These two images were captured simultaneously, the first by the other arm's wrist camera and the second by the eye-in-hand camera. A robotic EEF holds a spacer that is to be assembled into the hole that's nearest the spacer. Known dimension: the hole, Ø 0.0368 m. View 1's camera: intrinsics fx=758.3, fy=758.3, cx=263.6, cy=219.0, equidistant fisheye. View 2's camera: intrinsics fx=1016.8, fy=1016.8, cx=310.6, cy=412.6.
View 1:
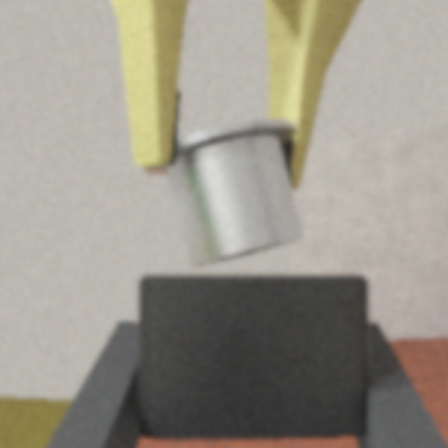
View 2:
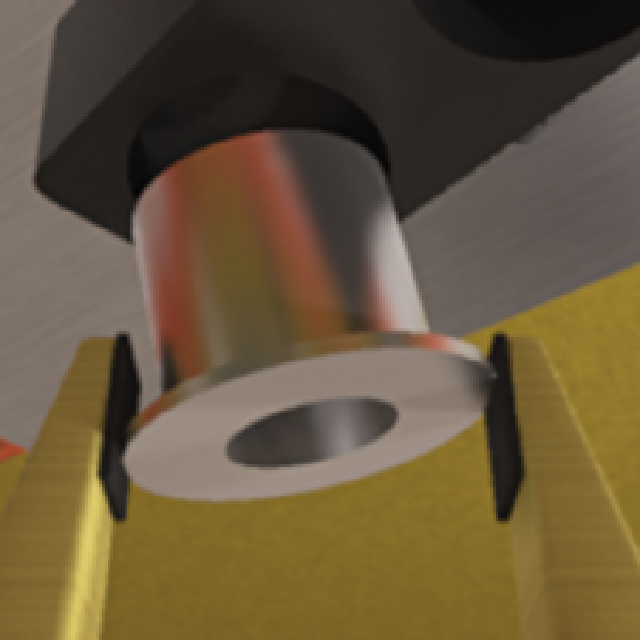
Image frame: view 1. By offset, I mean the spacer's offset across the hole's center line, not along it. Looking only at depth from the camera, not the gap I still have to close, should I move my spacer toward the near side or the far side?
Toward the far side.
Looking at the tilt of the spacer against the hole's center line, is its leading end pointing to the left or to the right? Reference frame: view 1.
Right
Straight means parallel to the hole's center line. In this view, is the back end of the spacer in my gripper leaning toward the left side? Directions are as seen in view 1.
Yes
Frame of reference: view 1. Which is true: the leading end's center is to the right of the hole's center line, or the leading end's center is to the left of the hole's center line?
Right
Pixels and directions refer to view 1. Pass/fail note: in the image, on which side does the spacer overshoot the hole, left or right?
Right
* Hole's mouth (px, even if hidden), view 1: (243, 280)
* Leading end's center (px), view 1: (247, 252)
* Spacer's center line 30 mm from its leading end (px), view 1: (221, 154)
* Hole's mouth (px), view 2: (259, 178)
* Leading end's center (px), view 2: (260, 212)
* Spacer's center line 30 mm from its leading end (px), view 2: (307, 415)
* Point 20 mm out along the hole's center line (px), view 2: (261, 290)
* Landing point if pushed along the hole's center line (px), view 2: (259, 170)
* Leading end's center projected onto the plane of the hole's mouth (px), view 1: (247, 280)
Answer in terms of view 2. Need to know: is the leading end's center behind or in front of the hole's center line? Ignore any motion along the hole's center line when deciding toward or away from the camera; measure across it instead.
In front
